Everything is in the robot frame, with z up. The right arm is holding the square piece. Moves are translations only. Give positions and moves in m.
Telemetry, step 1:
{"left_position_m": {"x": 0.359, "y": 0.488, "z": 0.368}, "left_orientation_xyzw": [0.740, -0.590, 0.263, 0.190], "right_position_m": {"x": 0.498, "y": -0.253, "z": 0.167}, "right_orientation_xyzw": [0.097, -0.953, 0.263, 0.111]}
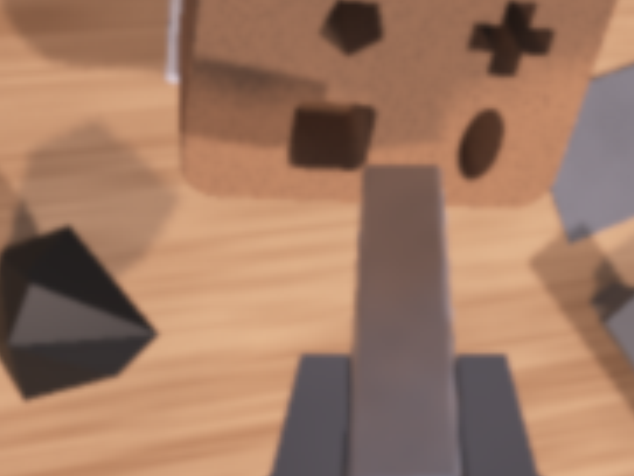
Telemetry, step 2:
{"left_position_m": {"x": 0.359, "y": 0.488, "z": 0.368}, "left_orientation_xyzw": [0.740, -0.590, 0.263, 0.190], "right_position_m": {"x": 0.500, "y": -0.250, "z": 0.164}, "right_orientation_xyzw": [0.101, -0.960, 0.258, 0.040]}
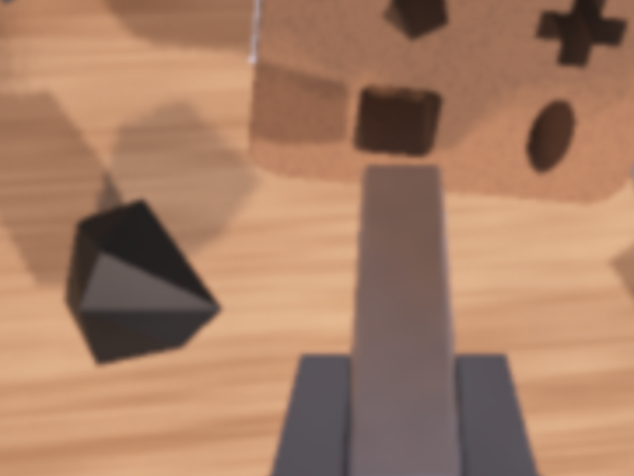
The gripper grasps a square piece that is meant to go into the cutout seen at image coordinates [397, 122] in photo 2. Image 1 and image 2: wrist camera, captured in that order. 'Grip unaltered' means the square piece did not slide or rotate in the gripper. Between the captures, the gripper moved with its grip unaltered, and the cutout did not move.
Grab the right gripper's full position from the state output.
{"x": 0.500, "y": -0.250, "z": 0.164}

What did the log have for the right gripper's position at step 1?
{"x": 0.498, "y": -0.253, "z": 0.167}

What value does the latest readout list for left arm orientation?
[0.740, -0.590, 0.263, 0.190]
